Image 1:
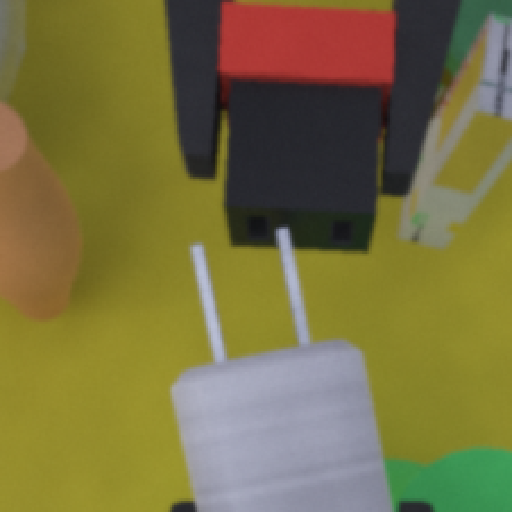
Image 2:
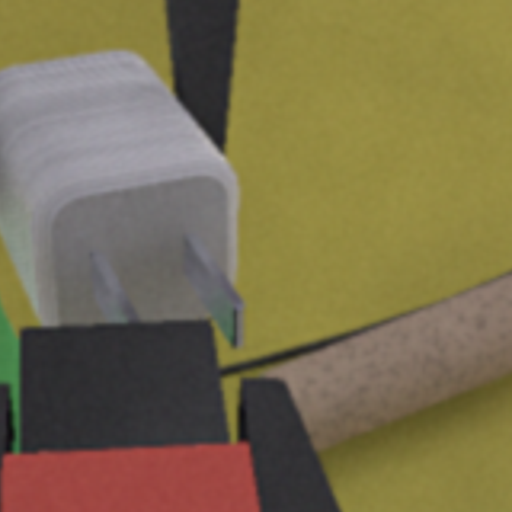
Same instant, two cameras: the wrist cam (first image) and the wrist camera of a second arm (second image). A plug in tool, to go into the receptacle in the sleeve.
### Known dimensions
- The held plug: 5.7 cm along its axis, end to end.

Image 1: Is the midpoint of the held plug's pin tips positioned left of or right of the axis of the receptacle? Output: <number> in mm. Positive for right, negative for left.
-9.0

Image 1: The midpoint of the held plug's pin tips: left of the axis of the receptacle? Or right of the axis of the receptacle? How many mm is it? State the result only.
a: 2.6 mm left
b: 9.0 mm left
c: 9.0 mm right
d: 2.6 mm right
b

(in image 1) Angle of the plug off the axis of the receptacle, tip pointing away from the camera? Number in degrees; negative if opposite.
-9.8

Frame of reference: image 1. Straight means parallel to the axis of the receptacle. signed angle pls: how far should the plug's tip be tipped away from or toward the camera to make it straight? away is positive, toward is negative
+9.8°

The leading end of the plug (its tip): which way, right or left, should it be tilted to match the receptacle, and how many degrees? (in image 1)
Right, 14.4°

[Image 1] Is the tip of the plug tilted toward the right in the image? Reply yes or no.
no
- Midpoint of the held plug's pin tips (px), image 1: (239, 240)
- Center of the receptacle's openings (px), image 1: (300, 230)
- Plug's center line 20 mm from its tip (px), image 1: (267, 372)
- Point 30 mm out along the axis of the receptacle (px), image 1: (291, 426)
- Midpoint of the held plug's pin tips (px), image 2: (190, 339)
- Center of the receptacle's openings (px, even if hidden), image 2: (116, 365)
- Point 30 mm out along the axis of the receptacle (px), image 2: (104, 201)
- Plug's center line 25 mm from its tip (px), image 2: (127, 236)
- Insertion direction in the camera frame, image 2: [0.07, 0.75, -0.66]
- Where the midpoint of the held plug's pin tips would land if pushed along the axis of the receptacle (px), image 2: (192, 354)
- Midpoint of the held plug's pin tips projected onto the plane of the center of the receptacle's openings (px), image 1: (240, 224)
